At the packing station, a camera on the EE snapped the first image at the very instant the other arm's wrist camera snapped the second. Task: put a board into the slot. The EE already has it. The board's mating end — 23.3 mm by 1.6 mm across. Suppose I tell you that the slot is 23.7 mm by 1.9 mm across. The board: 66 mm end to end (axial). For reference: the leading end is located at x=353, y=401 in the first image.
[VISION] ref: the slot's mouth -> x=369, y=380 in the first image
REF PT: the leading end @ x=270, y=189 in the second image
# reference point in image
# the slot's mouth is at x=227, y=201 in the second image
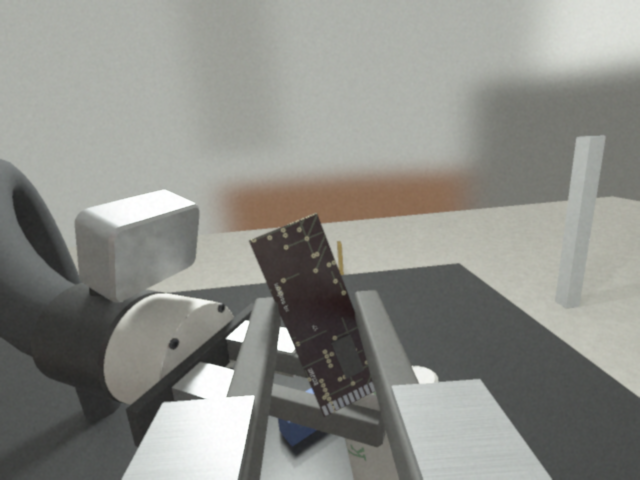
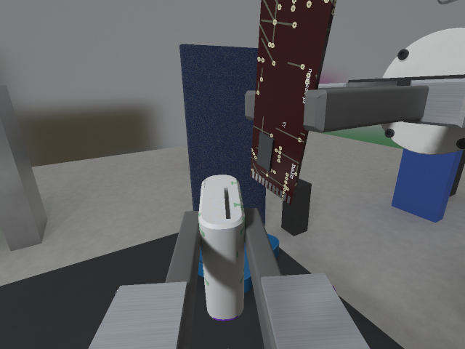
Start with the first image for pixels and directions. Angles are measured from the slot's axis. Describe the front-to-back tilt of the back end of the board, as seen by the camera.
Leaning away from the camera
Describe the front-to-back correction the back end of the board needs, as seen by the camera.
Leaning toward the camera
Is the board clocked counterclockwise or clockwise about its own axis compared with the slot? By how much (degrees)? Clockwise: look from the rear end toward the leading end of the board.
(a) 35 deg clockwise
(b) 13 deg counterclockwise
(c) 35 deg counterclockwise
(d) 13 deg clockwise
c
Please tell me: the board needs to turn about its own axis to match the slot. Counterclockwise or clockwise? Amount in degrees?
clockwise, 35 deg
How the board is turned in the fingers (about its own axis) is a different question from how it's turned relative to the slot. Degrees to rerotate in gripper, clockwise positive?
+10°
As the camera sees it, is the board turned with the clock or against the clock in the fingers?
against
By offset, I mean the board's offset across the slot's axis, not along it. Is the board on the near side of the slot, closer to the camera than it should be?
Yes
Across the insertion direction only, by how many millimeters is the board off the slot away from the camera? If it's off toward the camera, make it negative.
-16.7 mm
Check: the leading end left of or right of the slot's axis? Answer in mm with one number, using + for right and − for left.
-7.1
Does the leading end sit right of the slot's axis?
no
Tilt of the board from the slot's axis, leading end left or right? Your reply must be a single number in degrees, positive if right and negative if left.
10
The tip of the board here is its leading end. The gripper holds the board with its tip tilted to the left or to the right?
The tip is tilted to the right.
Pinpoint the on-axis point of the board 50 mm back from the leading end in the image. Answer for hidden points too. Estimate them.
x=301, y=271
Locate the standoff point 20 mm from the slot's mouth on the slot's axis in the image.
x=360, y=335
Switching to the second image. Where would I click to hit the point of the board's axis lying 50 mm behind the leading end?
x=286, y=61
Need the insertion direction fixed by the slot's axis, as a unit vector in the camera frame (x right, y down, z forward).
[0.01, 0.89, 0.46]
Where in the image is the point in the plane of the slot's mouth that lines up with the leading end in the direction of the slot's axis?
x=269, y=199
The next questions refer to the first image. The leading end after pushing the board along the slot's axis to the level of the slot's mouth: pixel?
x=356, y=413
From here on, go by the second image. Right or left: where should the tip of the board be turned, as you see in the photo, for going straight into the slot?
right
